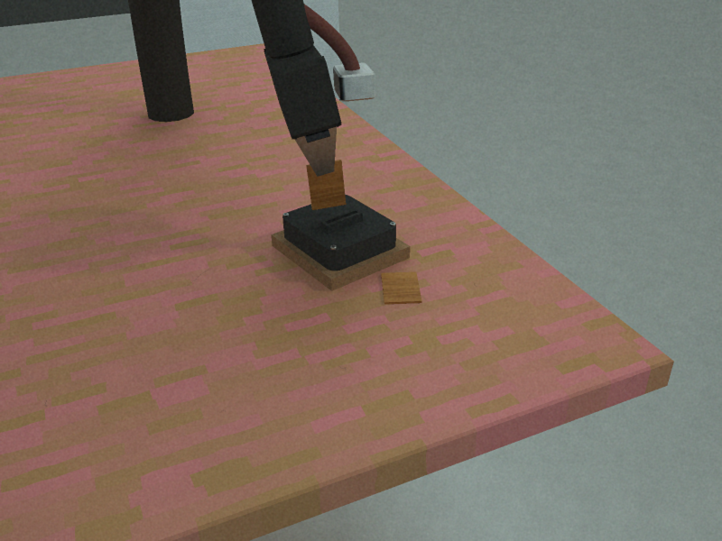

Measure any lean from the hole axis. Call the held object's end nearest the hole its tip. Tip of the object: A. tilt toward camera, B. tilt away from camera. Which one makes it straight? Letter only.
A

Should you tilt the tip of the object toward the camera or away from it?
toward

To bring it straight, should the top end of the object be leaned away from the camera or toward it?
Lean it 4 degrees away from the camera.

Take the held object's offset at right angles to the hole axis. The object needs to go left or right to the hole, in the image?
Right

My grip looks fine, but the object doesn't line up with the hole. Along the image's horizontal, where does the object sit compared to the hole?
To the left of it.

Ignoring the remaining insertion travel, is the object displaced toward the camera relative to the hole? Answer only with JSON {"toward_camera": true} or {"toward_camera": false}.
{"toward_camera": false}

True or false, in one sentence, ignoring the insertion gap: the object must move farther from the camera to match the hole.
False, it must not move farther from the camera.

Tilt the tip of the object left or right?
Left

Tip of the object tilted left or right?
Right

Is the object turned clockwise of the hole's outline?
Yes.

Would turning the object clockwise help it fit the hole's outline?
No.
